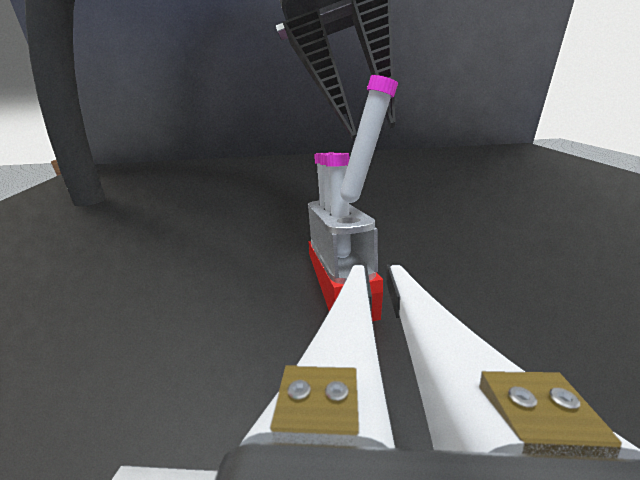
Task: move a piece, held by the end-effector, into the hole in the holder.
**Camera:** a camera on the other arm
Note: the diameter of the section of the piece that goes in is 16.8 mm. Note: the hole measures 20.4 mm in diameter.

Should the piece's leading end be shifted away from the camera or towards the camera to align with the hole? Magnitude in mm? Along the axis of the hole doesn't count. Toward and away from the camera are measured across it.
Hard to tell from this view: somewhere between 6.0 mm towards and 8.0 mm away. I'd look again from closer, or from another side.

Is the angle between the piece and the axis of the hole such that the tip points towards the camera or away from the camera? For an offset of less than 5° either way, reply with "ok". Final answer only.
ok

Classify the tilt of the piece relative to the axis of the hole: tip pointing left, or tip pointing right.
left

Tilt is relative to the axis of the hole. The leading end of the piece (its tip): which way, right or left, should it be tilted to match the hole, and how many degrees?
Right, 19.0°

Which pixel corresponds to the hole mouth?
(348, 220)

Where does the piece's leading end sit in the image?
(347, 202)

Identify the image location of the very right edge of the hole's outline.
(360, 219)

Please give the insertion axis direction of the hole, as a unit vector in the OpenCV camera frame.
[0.07, 0.96, 0.27]

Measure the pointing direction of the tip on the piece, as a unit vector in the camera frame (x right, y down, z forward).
[-0.26, 0.92, 0.31]

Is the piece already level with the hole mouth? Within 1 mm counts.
no

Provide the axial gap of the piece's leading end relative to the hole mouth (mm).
14.8 mm

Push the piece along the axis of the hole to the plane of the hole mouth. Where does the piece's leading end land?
(348, 219)

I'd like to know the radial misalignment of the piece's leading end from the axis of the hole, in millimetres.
4.4 mm
